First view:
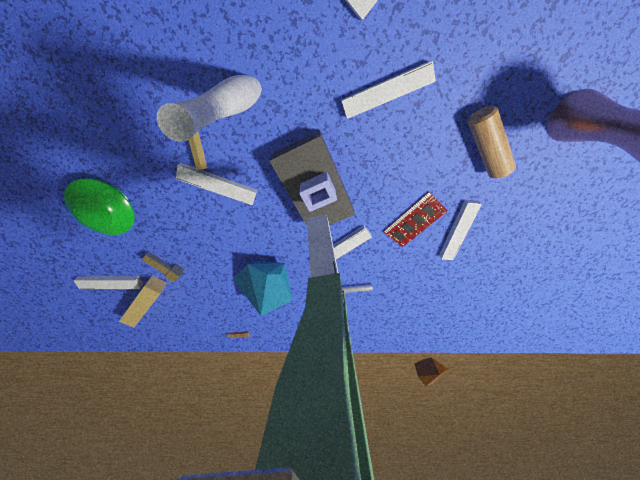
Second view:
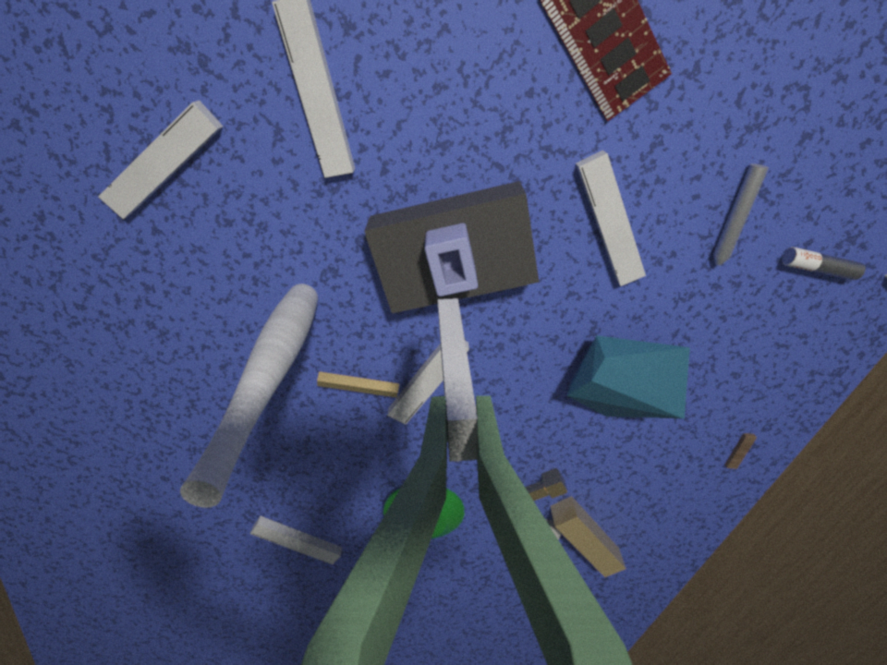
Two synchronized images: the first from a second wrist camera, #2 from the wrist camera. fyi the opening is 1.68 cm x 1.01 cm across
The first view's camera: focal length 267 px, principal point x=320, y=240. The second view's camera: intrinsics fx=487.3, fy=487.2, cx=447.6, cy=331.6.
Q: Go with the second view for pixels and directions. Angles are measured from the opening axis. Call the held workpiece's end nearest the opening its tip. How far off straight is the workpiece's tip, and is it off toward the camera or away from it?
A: 3°, away from the camera

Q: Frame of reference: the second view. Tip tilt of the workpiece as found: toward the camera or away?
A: As found, the tip is tilted 3° away from the camera.

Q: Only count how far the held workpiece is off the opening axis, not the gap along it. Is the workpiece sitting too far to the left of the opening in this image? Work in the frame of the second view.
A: Yes

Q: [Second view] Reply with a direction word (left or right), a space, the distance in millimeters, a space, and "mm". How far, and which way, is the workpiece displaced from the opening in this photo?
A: left 2.2 mm

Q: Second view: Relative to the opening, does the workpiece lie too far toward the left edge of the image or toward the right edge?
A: It lies too far toward the left edge.

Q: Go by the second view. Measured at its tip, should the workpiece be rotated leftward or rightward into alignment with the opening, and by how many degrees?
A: Rightward, 2°

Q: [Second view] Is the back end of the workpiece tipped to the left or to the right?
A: right

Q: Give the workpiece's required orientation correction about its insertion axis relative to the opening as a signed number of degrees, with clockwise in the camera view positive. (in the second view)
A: -12°
